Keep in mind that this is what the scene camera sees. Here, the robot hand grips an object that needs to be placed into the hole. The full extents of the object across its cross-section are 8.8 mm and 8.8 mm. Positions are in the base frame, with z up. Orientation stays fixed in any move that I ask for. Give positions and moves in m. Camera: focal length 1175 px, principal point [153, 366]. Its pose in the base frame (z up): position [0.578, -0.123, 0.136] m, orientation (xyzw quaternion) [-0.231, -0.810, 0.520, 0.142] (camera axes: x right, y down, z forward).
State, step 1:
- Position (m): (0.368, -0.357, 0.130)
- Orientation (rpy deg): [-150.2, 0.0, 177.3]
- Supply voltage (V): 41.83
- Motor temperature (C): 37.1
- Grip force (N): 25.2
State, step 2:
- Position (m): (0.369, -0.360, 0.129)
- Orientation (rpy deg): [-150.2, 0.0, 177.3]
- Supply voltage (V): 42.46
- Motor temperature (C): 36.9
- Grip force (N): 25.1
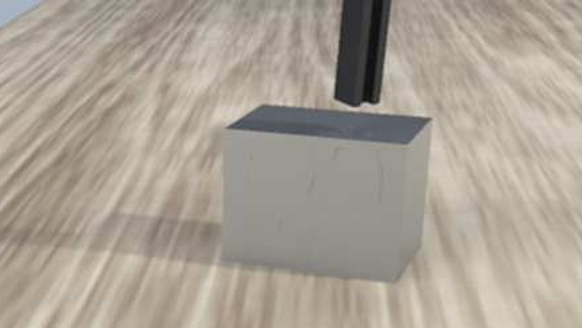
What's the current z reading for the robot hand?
0.129
